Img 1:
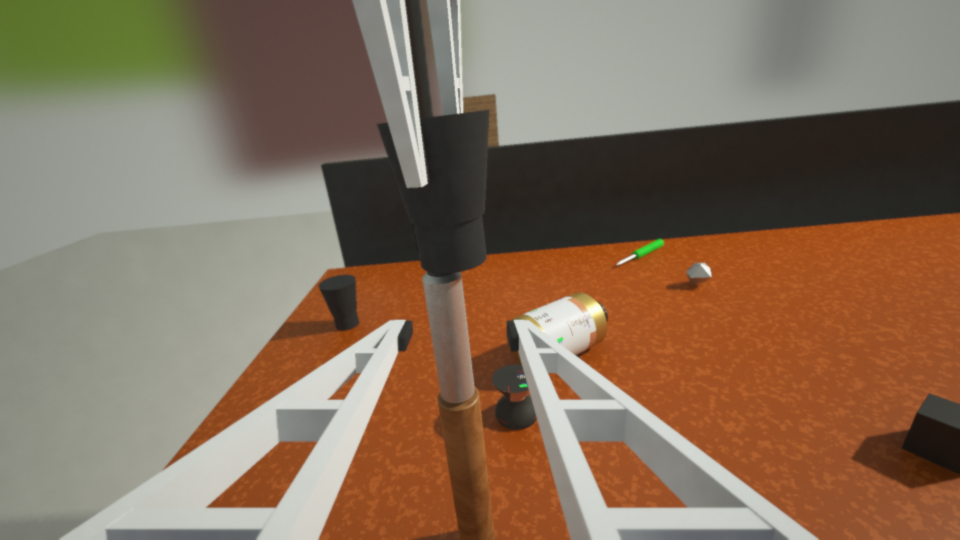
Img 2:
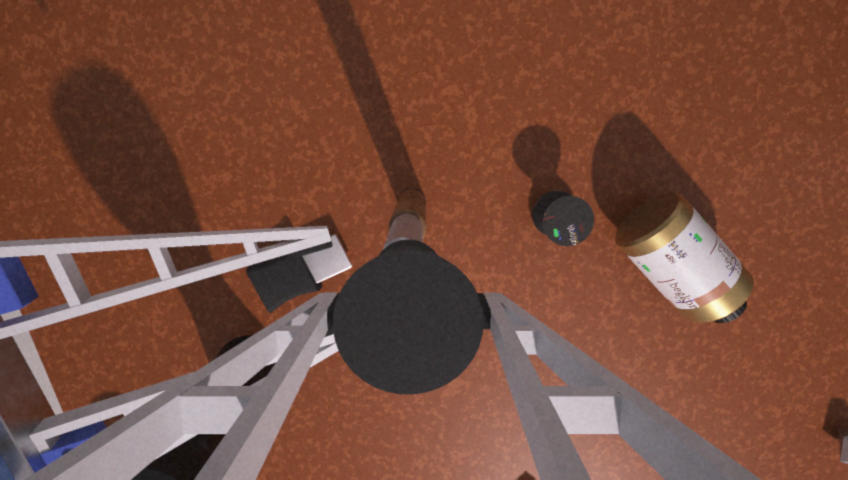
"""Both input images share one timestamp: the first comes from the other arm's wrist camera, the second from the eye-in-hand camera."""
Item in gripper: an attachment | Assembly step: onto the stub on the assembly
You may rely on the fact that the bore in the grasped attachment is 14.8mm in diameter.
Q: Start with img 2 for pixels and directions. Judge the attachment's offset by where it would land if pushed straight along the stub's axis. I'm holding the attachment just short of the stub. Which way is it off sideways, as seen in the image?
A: Right.
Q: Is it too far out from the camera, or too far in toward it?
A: Too far out from the camera, 4.2 mm.
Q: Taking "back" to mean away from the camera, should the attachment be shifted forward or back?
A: forward
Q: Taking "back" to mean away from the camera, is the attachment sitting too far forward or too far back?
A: too far back
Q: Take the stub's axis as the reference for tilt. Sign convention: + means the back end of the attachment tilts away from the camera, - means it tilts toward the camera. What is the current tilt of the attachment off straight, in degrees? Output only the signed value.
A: -2.1
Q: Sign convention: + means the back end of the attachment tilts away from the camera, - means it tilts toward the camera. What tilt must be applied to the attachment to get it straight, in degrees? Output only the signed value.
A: +2.1
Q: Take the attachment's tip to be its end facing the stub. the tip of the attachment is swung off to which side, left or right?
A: left
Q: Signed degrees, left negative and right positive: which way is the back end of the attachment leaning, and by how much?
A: +1.7°
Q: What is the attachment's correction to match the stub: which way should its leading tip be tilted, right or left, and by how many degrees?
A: Right, 1.7 degrees
